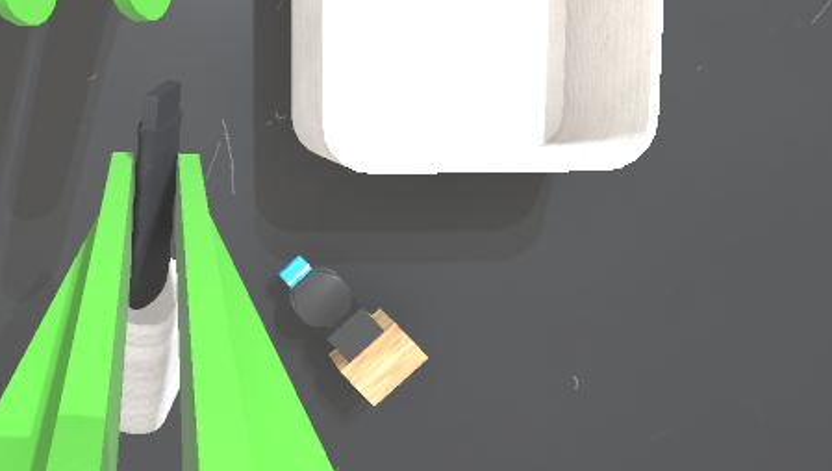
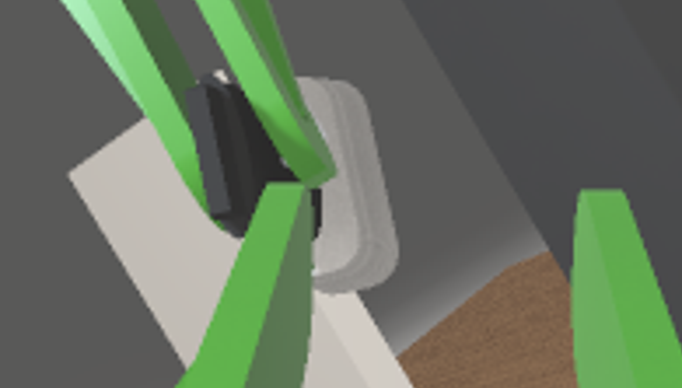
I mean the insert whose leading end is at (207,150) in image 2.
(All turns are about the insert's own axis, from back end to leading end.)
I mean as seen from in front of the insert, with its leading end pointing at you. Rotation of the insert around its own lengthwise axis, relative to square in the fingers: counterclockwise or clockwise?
clockwise

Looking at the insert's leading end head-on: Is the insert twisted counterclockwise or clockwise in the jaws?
clockwise
